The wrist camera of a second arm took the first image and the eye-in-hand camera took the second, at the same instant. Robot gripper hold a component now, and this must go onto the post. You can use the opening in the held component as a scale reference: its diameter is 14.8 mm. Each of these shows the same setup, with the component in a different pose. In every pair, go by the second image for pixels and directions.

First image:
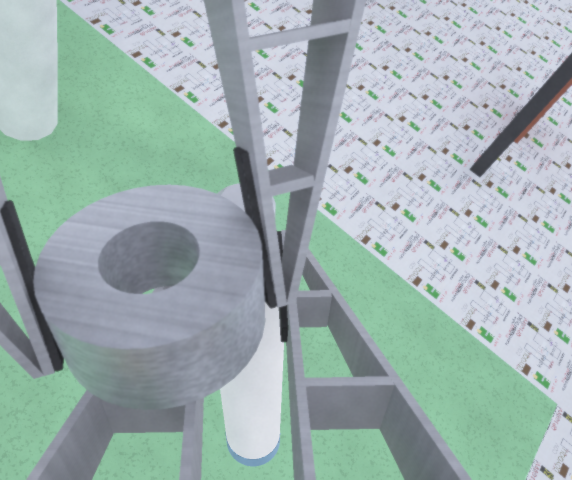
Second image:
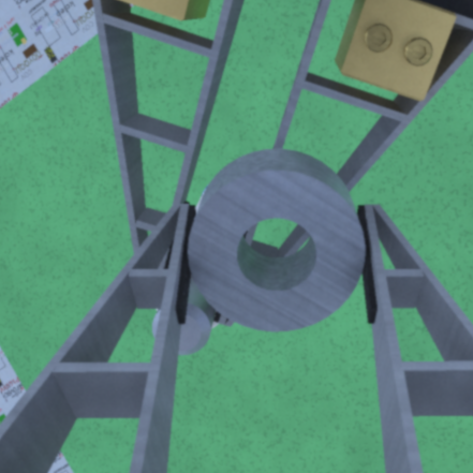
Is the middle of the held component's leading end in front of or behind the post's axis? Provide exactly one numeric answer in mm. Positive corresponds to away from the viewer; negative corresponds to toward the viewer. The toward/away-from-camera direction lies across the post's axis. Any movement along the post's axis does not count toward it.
-31

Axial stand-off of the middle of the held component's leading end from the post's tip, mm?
5 mm

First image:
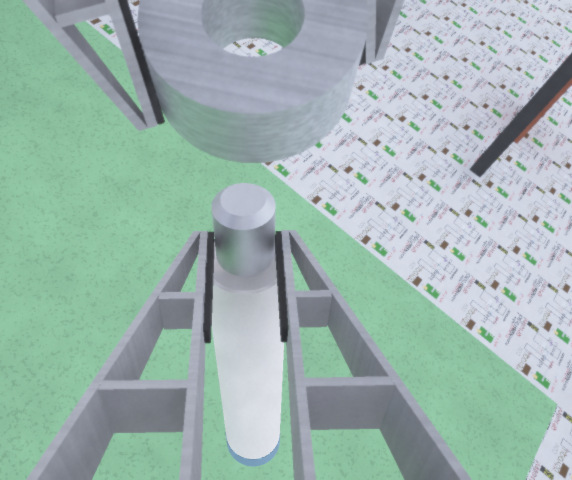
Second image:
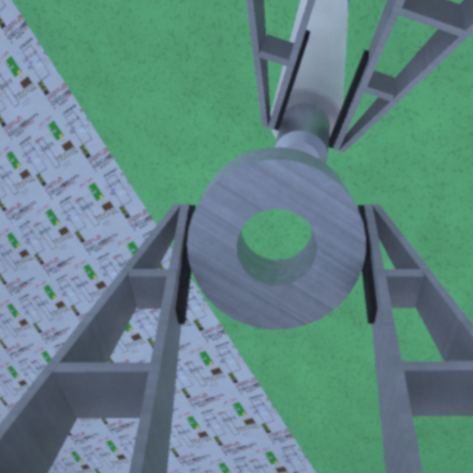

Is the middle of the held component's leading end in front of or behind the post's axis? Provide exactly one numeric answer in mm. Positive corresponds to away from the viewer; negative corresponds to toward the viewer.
-1

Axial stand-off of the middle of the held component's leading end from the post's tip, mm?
30 mm

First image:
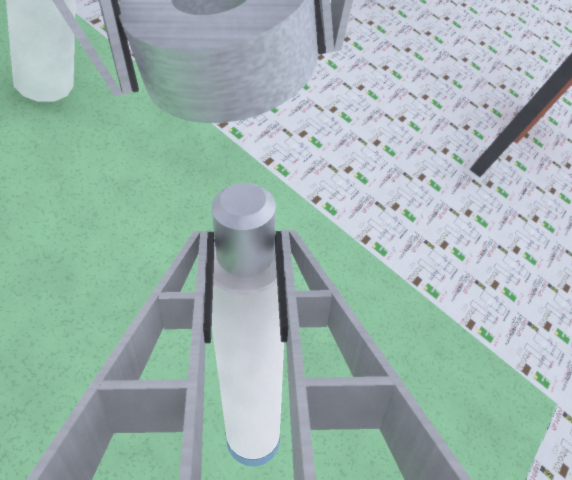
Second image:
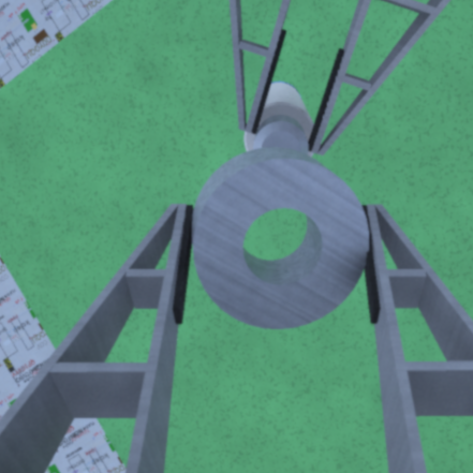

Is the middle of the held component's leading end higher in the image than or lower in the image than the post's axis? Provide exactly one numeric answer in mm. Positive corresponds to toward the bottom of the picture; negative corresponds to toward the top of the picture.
12

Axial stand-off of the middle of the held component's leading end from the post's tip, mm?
24 mm
